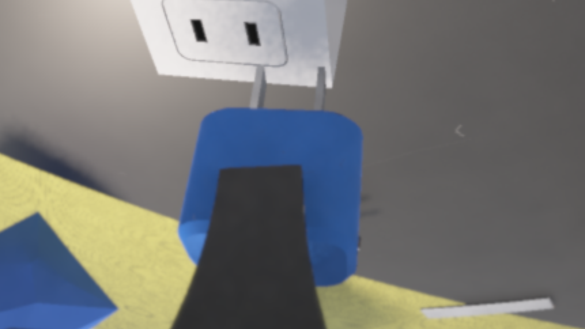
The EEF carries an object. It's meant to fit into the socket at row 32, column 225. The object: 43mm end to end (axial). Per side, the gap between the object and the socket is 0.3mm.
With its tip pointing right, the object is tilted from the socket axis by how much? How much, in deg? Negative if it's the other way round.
-4.4
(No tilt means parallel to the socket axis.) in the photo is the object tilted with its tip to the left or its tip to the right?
left
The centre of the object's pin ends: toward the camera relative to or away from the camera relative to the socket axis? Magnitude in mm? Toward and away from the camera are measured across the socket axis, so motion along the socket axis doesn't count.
5 mm toward
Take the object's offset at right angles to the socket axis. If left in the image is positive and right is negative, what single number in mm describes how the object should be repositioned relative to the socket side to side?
+16 mm
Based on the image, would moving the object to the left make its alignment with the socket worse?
No
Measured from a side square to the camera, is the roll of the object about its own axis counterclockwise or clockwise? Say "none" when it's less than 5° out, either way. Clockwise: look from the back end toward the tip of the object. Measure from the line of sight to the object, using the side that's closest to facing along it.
Counterclockwise
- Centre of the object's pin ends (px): (292, 74)
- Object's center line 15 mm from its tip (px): (284, 133)
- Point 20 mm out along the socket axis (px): (202, 102)
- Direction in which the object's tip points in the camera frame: [0.12, -0.73, 0.67]
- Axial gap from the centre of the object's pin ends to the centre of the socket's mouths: 11 mm
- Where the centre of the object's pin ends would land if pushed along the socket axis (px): (300, 37)
